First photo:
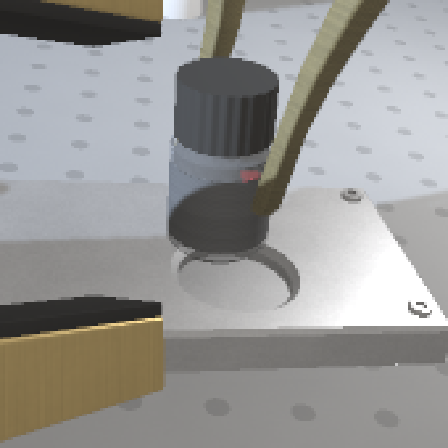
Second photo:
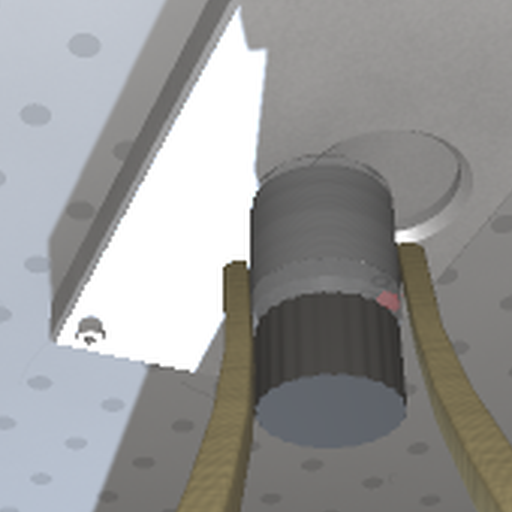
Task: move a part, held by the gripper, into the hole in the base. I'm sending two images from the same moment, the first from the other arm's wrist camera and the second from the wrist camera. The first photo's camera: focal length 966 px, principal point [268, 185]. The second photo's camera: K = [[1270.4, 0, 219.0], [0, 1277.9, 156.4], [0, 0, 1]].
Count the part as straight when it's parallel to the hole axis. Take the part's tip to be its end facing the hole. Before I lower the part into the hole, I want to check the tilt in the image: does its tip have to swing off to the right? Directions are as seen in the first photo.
No
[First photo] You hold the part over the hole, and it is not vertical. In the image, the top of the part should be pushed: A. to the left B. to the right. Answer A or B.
B
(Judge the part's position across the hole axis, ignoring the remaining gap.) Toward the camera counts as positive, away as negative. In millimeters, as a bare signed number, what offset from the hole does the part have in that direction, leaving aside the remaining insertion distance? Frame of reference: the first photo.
-8.4
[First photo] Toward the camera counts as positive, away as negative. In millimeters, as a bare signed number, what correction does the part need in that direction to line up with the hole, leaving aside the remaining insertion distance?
8.4
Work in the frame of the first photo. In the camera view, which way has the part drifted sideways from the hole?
To the left
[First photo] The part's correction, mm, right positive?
4.9 mm
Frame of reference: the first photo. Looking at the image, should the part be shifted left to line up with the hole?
No
